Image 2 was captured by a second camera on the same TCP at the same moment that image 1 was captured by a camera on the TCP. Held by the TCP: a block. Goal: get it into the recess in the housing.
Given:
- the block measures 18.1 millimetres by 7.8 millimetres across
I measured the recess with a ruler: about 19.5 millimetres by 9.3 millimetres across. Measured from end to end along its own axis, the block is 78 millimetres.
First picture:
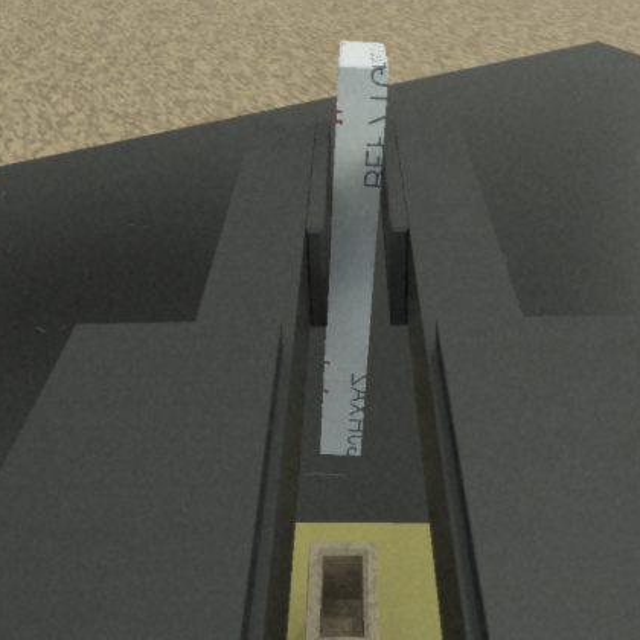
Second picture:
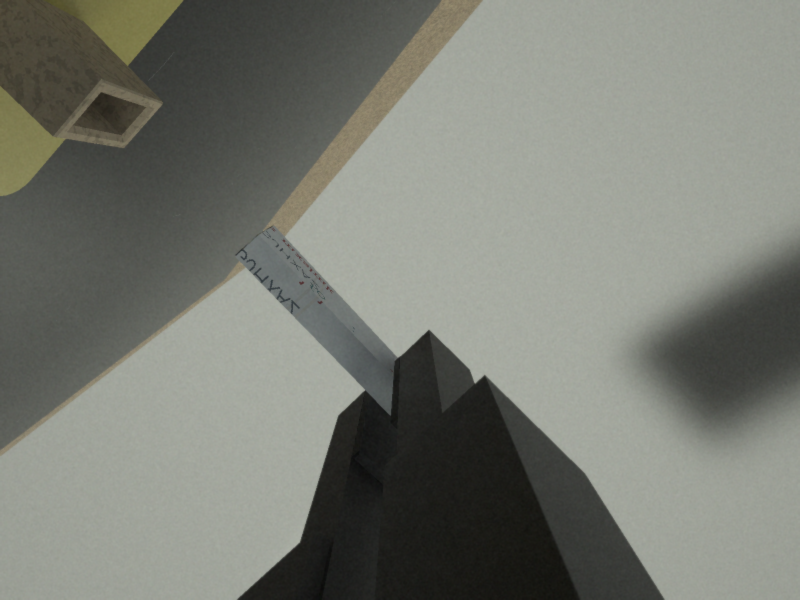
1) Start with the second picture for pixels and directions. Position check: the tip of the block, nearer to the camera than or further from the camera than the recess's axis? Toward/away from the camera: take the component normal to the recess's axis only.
further

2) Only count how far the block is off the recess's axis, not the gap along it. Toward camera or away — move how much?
9.7 mm toward the camera.

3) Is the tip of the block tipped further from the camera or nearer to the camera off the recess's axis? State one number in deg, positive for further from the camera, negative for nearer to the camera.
-5

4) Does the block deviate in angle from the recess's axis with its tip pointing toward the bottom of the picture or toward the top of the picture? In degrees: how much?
up, 1°
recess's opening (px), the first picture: (342,591)
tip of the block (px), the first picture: (340,425)
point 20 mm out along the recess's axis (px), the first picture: (342,527)
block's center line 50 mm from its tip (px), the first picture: (353,203)
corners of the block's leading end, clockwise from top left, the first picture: (322,397), (358,399), (360,456), (320,455)
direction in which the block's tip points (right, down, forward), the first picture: [-0.05, 0.92, 0.39]
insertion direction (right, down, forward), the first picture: [0.00, 0.89, 0.46]
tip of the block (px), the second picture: (254,239)
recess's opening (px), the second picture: (114,119)
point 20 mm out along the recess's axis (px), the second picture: (182,186)
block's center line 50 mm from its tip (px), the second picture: (386,376)
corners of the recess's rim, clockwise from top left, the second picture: (102,95), (149,110), (125,138), (73,128)
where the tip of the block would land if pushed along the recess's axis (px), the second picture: (139,123)
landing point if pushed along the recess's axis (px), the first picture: (340,550)
